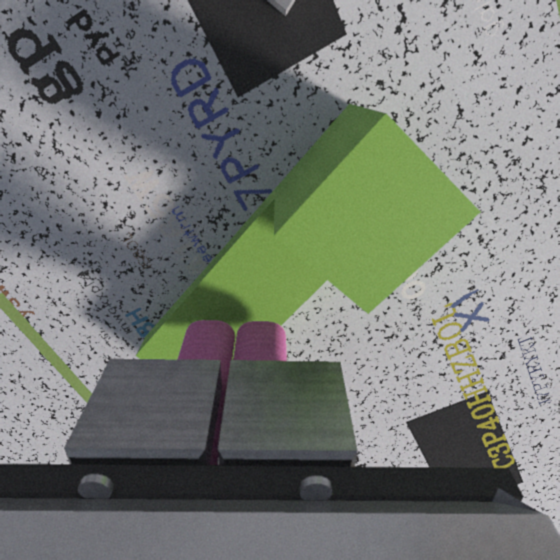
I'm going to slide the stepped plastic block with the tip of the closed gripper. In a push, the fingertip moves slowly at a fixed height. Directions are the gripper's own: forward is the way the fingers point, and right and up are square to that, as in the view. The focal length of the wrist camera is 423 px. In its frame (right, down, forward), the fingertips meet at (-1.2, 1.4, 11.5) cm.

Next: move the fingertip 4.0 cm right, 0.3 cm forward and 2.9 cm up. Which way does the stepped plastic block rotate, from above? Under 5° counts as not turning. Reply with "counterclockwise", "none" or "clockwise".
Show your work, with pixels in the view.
The push goes from (236, 332) to (397, 232).
In the view, it goes mostly right.
The center of mass is at (305, 243).
The push's line passes below the center of mass.
Pushing right, below the center of mass, turns it counterclockwise.
Answer: counterclockwise

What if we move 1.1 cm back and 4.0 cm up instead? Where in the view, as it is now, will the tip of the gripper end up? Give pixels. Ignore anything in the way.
(225, 205)

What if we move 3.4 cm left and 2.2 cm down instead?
(126, 390)
